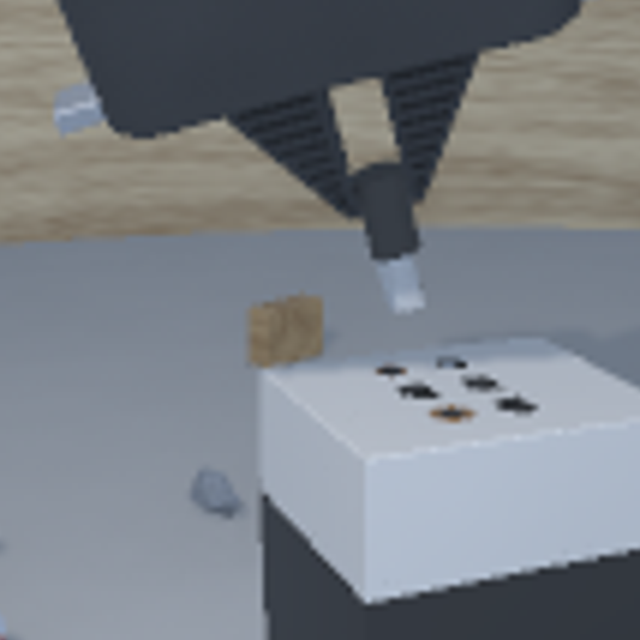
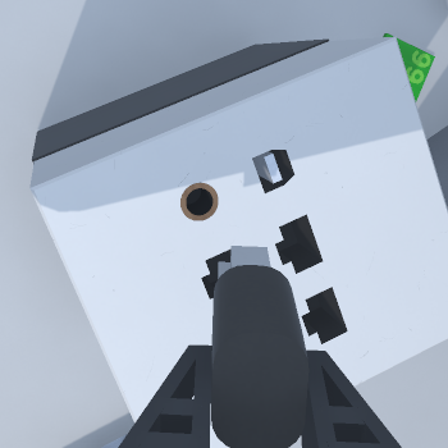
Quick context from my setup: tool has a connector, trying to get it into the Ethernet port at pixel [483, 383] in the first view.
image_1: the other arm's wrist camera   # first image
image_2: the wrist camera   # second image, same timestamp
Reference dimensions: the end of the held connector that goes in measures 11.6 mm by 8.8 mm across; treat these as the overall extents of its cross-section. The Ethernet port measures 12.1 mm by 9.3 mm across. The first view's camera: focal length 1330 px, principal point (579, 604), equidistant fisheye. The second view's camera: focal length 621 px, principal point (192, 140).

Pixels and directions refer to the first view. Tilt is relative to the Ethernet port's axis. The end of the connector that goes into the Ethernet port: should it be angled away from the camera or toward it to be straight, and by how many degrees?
Toward the camera, 7.4°
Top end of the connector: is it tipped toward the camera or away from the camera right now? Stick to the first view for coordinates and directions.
toward
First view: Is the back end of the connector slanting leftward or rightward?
It slants leftward.
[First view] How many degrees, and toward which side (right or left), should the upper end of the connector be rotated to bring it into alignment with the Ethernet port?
14.6° to the right
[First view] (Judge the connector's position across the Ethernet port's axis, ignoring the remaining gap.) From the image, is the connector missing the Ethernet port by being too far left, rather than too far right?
Yes
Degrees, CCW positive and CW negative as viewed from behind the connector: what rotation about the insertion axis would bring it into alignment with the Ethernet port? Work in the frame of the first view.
21.9°
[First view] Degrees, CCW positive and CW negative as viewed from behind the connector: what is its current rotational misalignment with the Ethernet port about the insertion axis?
-21.9°
